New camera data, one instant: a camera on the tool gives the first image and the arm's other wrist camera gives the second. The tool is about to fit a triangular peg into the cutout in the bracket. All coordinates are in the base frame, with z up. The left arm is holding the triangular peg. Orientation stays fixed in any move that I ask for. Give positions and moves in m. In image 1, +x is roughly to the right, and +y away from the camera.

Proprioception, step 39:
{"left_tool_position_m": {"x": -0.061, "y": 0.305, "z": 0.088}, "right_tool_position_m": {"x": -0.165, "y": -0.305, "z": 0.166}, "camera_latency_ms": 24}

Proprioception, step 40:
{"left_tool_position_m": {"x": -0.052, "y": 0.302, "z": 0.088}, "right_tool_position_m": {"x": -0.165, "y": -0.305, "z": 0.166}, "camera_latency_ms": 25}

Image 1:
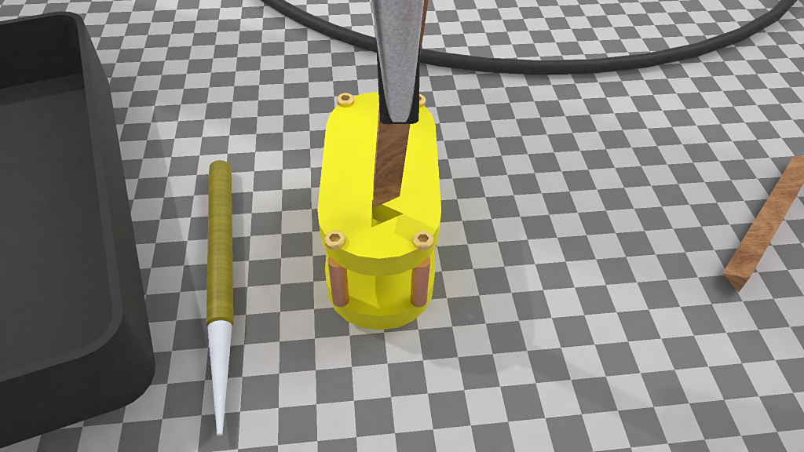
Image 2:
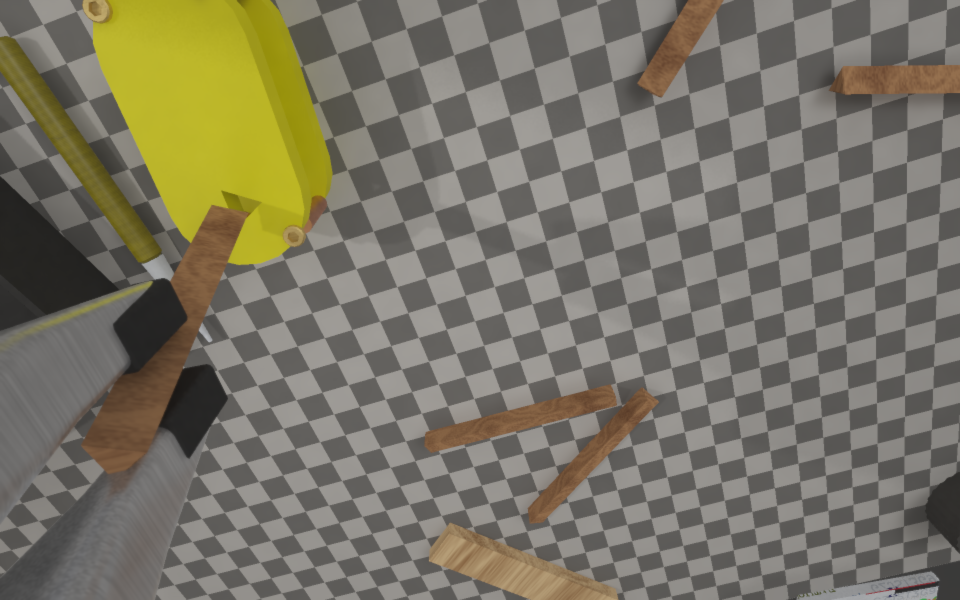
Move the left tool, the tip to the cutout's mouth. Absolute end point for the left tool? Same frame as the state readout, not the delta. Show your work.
Now at {"x": -0.052, "y": 0.302, "z": 0.088}
Move by {"x": 0.000, "y": 0.000, "z": -0.007}
x: -0.052 + 0.000 = -0.052
y: 0.302 + 0.000 = 0.302
z: 0.088 - 0.007 = 0.081
Answer: {"x": -0.052, "y": 0.302, "z": 0.081}
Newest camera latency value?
25 ms
